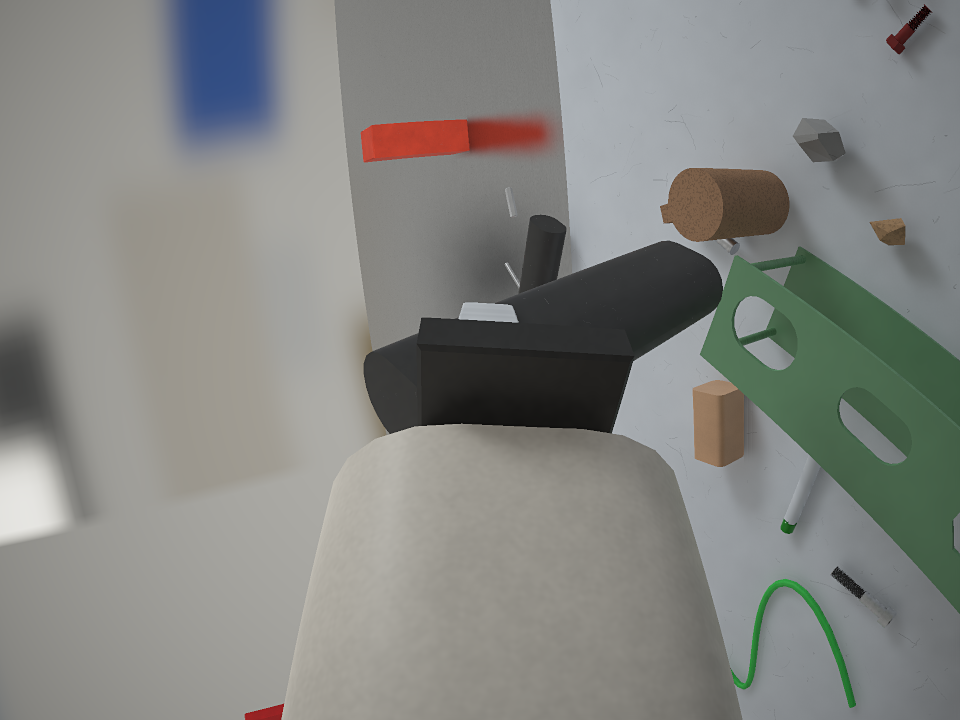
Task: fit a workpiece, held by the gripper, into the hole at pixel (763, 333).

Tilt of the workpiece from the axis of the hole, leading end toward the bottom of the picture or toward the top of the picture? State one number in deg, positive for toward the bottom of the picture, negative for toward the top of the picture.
-10
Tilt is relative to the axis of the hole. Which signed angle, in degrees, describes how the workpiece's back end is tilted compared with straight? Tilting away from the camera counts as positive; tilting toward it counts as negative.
-10°
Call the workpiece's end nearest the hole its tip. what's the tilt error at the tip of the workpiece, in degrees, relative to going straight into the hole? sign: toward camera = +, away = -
-10°
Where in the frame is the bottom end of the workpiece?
[682, 278]
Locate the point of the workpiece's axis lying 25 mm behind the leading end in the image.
[651, 293]
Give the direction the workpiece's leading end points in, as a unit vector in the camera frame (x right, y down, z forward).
[0.76, -0.35, 0.54]
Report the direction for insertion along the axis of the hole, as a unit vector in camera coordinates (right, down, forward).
[0.89, -0.22, 0.39]
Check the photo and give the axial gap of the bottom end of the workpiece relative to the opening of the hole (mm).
48.2
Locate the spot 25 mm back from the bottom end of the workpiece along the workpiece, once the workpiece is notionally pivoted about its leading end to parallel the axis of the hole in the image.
[640, 285]
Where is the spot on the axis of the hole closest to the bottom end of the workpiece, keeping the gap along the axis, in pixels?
[701, 353]
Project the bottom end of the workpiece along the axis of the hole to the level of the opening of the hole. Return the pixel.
[746, 266]
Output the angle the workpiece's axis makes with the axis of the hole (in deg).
14
